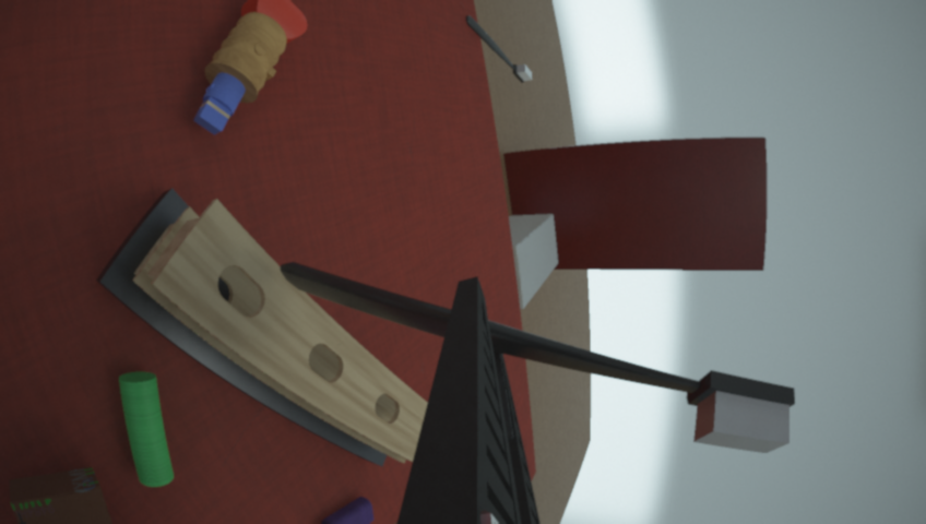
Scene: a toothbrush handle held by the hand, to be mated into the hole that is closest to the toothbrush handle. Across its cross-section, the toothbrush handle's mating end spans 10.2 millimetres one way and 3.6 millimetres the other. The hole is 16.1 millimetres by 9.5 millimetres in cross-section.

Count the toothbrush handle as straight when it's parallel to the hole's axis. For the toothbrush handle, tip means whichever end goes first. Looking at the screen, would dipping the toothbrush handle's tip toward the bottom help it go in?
Yes
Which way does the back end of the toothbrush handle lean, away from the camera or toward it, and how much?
Away from the camera, 16.7 degrees.
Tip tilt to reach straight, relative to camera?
16.7° away from the camera.
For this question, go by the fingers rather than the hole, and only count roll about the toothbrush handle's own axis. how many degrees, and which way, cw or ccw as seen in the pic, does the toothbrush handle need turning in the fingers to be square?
12.2° cw
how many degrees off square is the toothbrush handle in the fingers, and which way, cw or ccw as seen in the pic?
12.2° ccw
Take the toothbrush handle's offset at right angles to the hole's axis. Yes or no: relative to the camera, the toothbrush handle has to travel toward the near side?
Yes
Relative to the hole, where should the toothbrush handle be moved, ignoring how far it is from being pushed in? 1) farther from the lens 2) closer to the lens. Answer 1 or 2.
2
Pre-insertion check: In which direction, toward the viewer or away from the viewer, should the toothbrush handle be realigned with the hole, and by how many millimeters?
Toward the viewer, 9.1 mm
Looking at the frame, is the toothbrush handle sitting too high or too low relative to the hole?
Too high
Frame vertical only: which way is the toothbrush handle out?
Toward the top
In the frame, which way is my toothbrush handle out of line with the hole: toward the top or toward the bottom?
top
